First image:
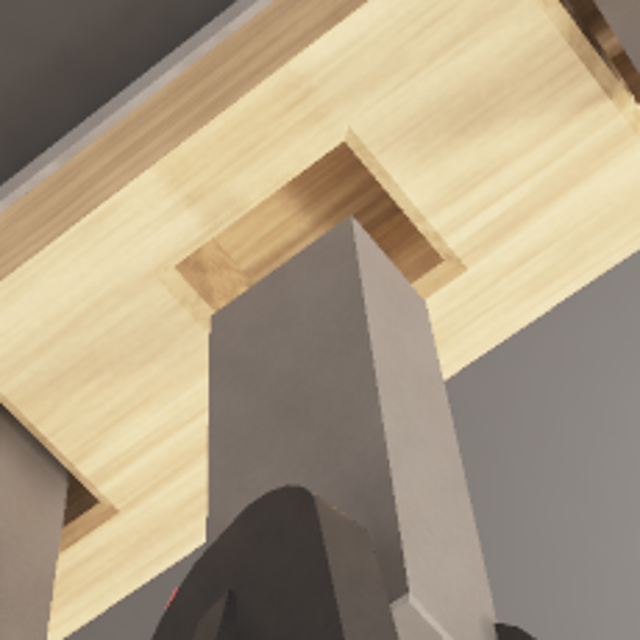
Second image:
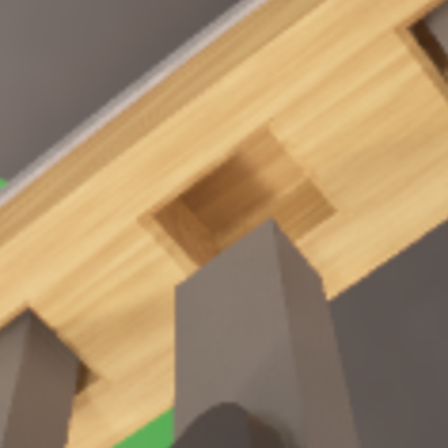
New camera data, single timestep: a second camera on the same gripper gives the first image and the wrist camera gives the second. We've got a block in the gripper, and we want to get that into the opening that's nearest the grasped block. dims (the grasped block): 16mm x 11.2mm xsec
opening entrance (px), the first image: (309, 270)
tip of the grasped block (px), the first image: (317, 308)
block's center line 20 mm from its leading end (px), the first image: (329, 422)
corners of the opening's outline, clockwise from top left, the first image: (172, 273), (345, 146), (446, 267), (276, 386)
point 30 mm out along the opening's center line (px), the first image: (326, 428)
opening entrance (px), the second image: (244, 218)
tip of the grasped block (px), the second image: (248, 280)
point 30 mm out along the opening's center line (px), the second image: (255, 323)
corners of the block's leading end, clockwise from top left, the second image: (174, 284), (271, 215), (321, 275), (226, 341)
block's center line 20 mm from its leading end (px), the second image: (256, 357)
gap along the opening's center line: 13.5 mm
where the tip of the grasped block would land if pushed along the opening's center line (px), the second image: (244, 236)
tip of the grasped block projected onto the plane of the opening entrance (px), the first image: (310, 244)

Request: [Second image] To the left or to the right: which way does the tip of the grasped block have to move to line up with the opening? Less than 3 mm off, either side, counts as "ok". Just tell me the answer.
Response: ok

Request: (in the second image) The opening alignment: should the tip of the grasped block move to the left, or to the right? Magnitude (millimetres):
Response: 0.4 mm right

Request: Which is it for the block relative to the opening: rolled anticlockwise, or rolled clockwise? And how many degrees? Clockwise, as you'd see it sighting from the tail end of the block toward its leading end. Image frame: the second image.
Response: 0 degrees

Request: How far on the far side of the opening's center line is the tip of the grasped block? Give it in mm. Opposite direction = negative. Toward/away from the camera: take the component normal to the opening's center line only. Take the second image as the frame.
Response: 2.8

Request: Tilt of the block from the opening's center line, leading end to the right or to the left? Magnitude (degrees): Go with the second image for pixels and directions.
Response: 0 degrees
